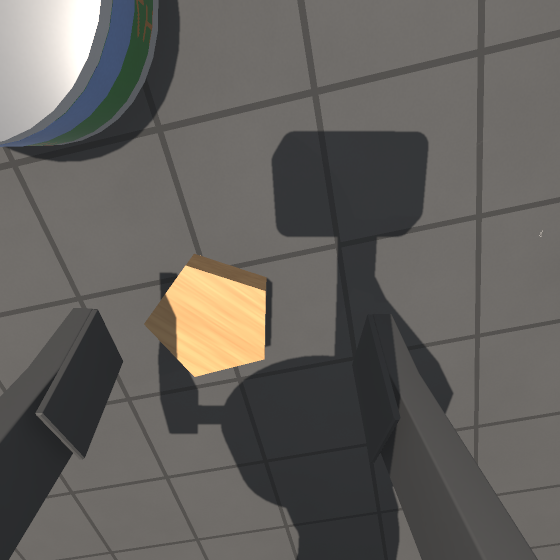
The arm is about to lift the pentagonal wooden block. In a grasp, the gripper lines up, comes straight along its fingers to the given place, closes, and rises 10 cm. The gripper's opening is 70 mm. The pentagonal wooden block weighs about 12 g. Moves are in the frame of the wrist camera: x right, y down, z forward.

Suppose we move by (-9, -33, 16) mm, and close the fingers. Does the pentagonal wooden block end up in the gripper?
No

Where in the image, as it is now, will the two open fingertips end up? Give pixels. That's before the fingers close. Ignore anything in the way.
(108, 229) and (319, 234)

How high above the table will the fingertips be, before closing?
13 mm

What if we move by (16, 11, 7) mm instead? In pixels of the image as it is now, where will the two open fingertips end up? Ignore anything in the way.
(176, 368) and (404, 372)

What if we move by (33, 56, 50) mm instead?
(245, 447) and (407, 448)

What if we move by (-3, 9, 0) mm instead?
(100, 368) and (347, 371)
